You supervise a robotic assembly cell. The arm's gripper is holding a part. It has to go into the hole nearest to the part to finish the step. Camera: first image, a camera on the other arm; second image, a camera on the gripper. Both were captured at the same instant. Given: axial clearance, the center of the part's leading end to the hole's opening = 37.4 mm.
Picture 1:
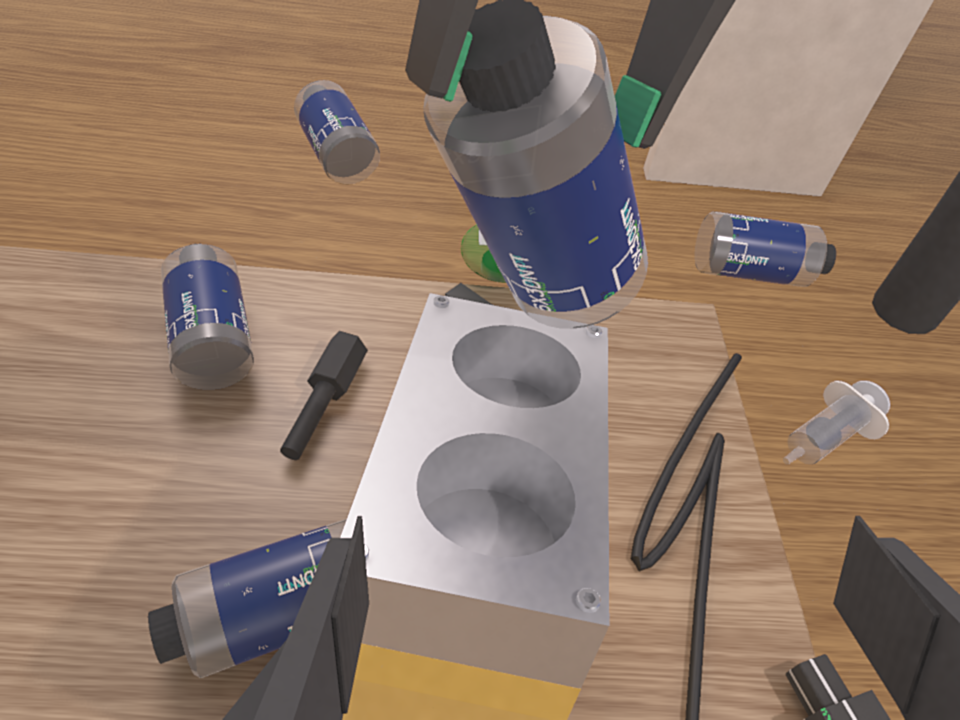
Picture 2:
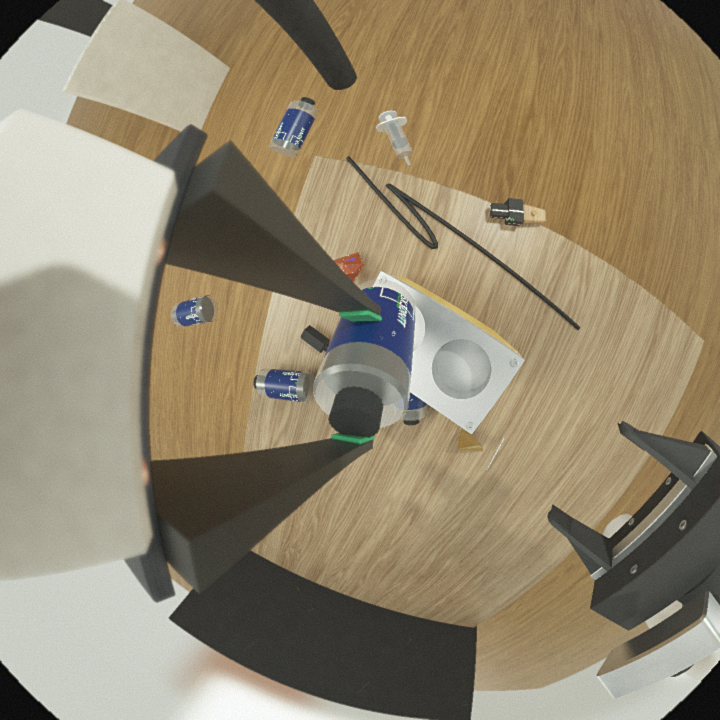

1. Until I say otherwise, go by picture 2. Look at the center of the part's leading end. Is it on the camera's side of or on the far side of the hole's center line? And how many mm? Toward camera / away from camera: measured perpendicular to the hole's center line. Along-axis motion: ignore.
3 mm to the camera's side

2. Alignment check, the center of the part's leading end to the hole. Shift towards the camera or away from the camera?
Away

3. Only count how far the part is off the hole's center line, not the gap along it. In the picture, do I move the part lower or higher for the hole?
Move it lower in the picture.

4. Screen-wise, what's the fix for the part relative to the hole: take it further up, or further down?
Take it further down on the screen.

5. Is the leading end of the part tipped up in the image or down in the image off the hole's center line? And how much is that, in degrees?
33 degrees up

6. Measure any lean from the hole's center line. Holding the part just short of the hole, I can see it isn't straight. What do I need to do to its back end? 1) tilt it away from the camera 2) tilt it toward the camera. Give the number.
1

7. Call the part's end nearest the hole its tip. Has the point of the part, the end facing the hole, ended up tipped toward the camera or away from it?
Away from it
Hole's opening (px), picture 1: (516, 363)
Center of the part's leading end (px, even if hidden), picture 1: (578, 272)
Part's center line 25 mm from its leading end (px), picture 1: (561, 224)
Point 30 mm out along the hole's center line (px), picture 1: (532, 292)
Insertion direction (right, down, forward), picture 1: [-0.14, 0.78, 0.61]
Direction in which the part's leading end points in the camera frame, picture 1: [0.31, 0.47, 0.83]
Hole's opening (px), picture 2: (396, 327)
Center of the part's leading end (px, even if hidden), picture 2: (381, 308)
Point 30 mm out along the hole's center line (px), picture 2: (383, 329)
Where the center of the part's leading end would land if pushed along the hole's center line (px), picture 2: (398, 308)
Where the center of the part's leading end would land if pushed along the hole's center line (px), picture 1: (555, 361)

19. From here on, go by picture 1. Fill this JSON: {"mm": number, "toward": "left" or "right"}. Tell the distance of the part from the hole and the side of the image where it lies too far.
{"mm": 13, "toward": "right"}

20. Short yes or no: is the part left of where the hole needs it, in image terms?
No

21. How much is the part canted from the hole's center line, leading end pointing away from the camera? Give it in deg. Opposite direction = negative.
28

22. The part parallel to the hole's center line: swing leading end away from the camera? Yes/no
No
